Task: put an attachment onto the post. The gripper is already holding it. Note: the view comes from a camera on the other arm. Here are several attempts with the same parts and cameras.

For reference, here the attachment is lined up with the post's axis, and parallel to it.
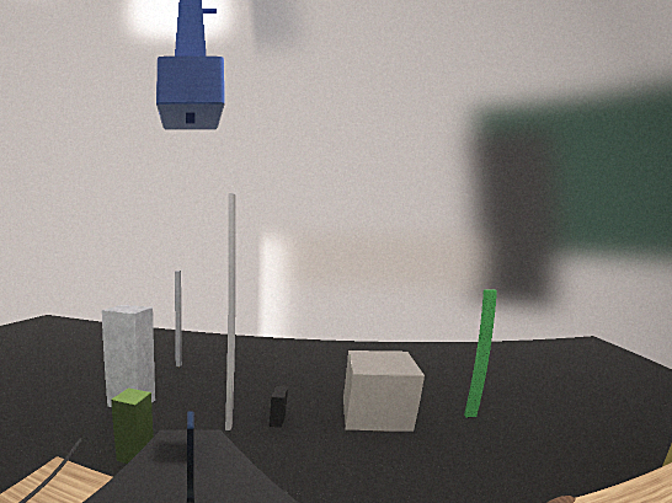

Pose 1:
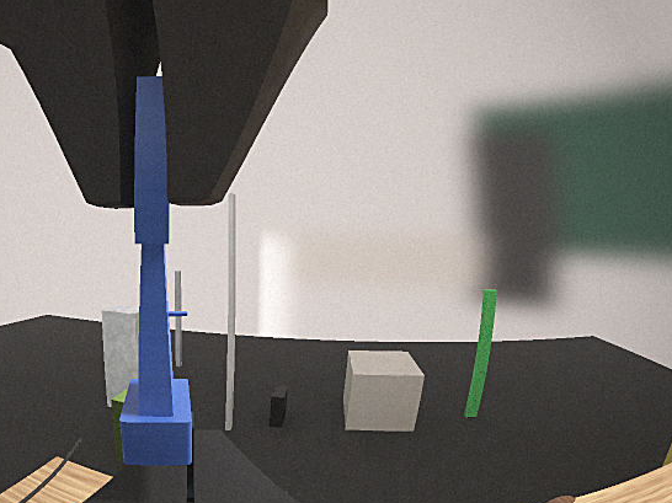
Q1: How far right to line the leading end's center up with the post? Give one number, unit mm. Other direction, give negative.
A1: 6.1
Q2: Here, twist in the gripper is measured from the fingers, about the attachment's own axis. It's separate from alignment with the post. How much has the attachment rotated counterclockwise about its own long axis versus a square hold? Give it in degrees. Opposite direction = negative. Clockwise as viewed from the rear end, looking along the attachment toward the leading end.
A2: 21
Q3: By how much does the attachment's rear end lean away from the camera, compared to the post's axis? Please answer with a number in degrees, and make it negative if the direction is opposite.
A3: 0
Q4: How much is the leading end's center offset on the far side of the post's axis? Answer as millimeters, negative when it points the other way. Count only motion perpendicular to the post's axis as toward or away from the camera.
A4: -7.8
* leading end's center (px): [159, 439]

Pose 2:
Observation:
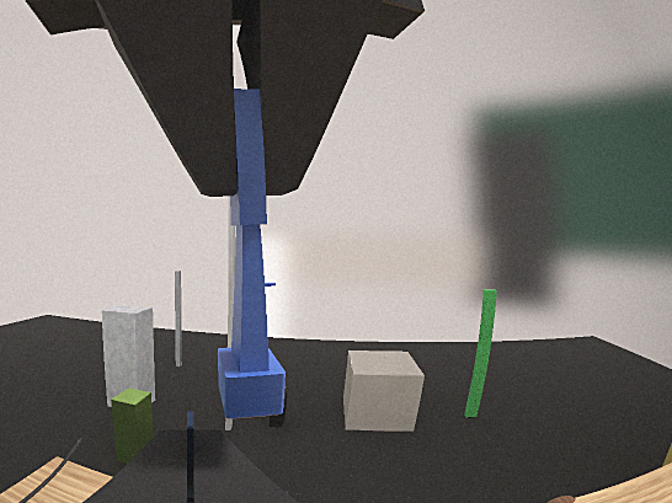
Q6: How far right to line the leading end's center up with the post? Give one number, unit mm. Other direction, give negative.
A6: -11.7
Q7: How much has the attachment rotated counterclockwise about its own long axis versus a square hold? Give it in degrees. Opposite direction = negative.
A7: 1
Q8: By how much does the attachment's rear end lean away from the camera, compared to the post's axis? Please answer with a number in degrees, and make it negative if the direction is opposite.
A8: 0
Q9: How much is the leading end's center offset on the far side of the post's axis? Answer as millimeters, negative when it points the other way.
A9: 4.0
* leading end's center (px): [248, 398]

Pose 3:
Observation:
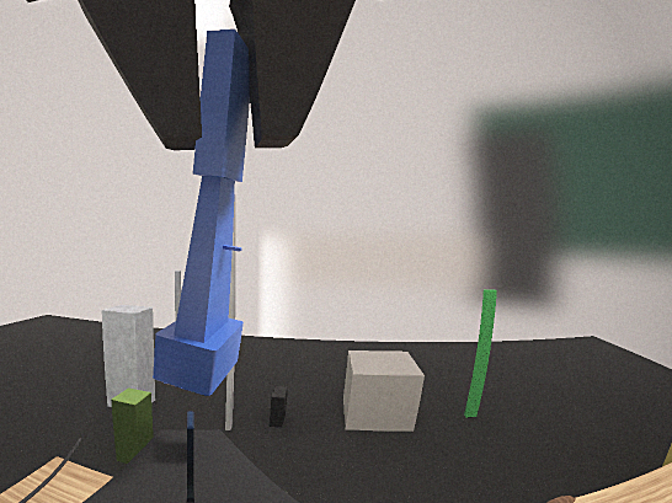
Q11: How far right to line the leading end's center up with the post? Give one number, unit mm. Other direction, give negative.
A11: -1.4
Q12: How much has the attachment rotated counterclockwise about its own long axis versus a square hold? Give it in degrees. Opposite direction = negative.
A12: -24
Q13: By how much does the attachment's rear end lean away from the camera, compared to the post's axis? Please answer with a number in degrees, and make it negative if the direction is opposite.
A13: -5
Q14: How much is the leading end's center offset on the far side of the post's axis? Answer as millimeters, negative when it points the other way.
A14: -0.4
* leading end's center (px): [197, 370]

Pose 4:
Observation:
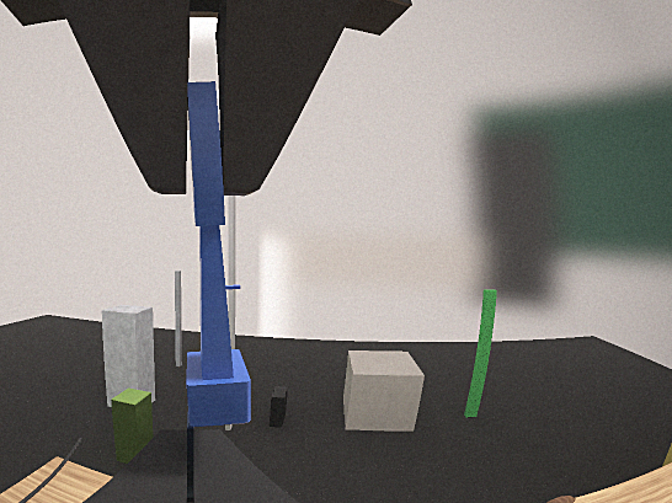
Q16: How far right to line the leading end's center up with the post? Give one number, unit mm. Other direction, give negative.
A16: -5.4
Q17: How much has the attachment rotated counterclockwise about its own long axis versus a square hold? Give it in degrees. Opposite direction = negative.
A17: 0
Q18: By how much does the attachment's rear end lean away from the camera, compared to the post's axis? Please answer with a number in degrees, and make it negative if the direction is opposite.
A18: -1
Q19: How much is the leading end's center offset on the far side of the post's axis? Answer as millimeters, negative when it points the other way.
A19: 0.9
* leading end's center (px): [217, 404]
